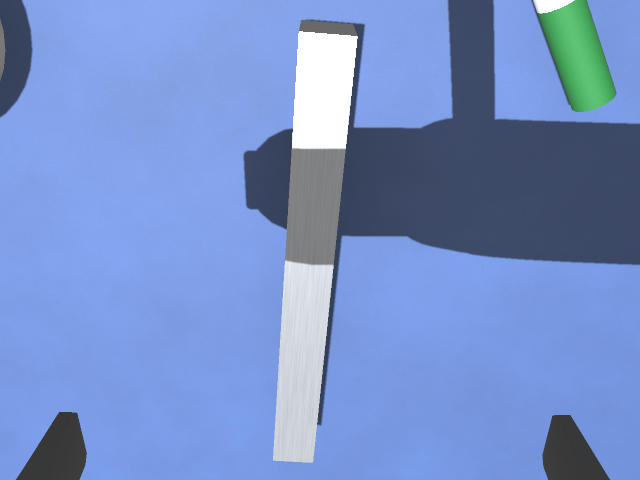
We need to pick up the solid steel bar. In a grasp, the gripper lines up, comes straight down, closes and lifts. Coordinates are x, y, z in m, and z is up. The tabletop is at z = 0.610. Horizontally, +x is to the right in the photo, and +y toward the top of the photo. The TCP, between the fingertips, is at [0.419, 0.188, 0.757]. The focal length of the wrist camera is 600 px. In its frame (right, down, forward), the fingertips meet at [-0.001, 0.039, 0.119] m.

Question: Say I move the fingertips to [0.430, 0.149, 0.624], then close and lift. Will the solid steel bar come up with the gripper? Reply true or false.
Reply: true

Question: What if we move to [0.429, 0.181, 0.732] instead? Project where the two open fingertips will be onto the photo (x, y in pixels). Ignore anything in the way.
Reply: [162, 379] and [545, 382]

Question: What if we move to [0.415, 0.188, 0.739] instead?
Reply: [91, 374] and [502, 376]

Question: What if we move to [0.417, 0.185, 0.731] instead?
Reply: [114, 363] and [500, 365]
